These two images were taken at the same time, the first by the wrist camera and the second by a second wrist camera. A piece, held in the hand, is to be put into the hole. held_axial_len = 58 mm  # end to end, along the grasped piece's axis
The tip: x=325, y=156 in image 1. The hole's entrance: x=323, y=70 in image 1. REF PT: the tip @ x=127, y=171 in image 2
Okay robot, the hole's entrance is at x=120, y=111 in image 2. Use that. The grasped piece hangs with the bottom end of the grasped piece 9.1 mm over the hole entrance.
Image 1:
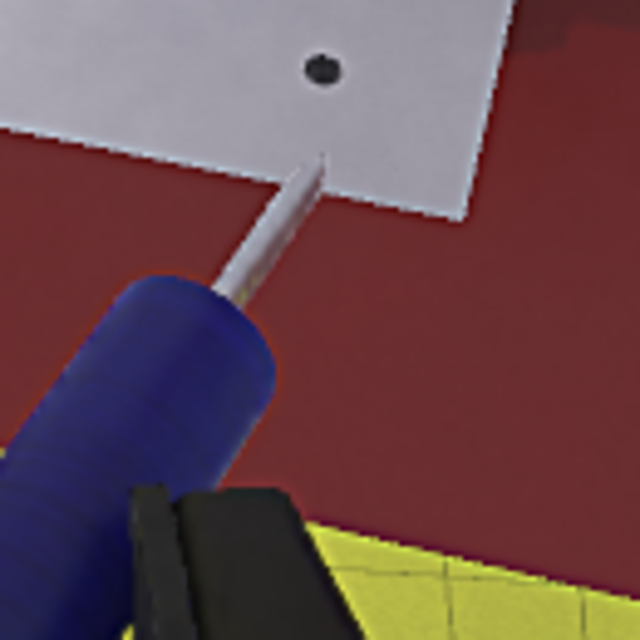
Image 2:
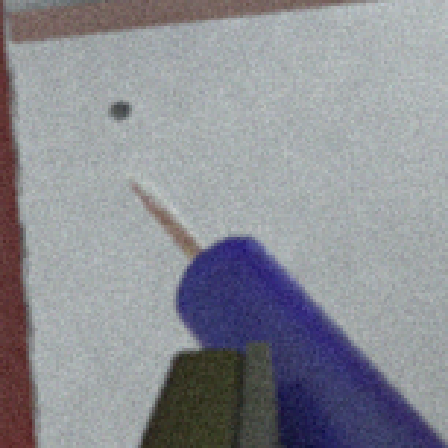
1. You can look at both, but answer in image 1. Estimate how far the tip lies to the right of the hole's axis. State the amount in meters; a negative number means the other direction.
+0.0007

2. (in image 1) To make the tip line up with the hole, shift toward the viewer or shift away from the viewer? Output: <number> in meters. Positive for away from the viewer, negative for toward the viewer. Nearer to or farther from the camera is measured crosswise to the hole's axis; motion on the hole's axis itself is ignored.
+0.0004

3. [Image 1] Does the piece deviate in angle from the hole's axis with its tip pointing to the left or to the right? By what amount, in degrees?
17° right

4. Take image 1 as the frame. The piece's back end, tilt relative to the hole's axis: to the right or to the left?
Left
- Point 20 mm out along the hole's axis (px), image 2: x=153, y=241
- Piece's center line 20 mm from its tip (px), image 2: x=231, y=293
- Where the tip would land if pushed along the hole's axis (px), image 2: x=113, y=116
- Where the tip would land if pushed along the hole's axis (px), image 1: x=335, y=66
